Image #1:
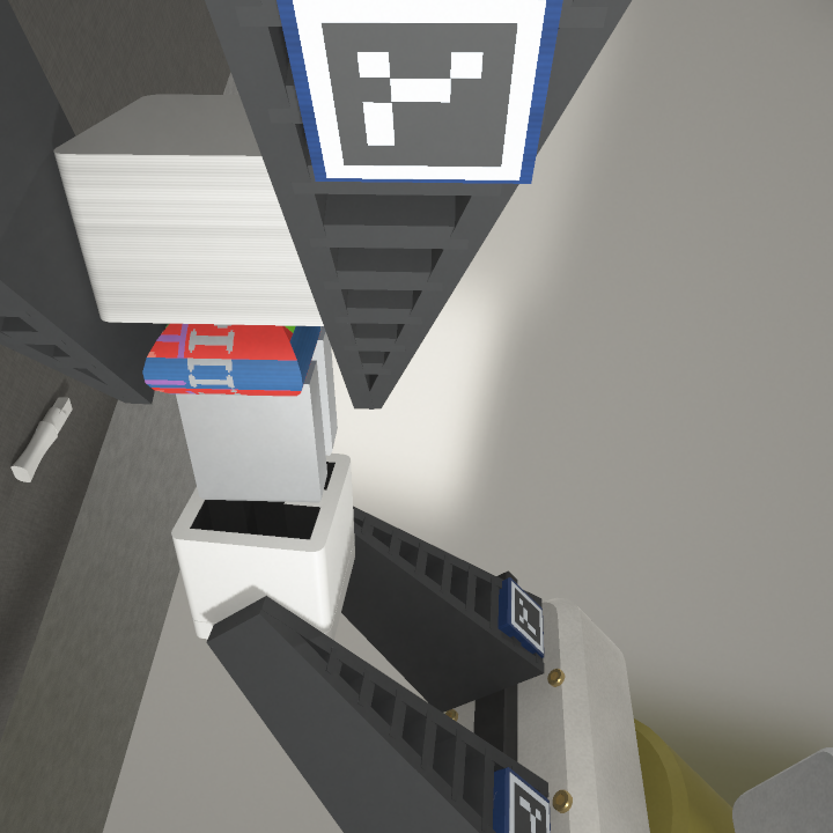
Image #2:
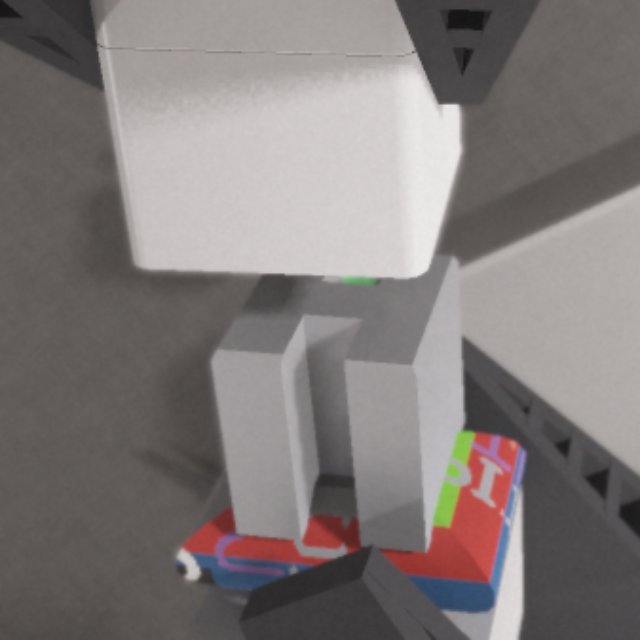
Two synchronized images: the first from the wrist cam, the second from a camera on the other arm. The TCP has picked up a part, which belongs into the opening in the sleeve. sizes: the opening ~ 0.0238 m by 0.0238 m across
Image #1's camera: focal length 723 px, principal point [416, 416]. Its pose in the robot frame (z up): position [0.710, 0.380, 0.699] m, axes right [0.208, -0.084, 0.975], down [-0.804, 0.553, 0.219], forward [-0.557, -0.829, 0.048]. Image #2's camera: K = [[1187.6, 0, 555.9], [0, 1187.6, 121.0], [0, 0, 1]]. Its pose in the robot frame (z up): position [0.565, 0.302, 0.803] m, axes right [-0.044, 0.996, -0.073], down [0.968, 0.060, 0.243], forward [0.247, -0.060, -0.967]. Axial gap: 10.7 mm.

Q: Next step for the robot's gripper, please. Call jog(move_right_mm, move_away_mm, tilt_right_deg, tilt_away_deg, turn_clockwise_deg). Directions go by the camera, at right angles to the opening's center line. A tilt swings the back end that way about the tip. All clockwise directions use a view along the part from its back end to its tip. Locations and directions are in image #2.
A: jog(-2.4, 4.2, 0, -1, 4)

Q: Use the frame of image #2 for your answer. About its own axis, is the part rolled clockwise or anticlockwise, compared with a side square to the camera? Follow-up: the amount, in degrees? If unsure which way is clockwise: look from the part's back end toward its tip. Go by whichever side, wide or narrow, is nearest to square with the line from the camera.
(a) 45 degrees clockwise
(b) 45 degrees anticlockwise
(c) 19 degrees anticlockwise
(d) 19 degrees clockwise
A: c

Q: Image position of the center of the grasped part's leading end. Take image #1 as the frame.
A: [273, 464]

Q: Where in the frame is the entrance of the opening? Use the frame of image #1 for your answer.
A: [266, 493]

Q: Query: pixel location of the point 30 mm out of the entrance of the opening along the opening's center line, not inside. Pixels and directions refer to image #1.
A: [249, 368]

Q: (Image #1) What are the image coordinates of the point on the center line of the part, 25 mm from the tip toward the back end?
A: [256, 352]

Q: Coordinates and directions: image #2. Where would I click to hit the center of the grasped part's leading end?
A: [341, 299]

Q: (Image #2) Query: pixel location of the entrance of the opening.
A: [311, 200]

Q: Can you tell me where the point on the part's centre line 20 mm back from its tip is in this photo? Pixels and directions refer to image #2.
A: [354, 438]

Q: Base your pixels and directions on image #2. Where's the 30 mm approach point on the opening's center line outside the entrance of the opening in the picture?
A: [330, 415]

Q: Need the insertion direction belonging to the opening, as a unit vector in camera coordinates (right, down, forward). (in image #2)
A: [0.01, -0.90, -0.43]

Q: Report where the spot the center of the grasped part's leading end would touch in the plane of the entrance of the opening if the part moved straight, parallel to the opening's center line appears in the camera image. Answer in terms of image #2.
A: [335, 216]

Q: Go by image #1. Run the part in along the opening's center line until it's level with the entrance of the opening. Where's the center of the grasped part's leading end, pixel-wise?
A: [278, 506]

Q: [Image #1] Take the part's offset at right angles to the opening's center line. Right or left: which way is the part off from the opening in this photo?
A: It's off to the right.

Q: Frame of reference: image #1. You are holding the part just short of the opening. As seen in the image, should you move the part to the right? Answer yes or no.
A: No
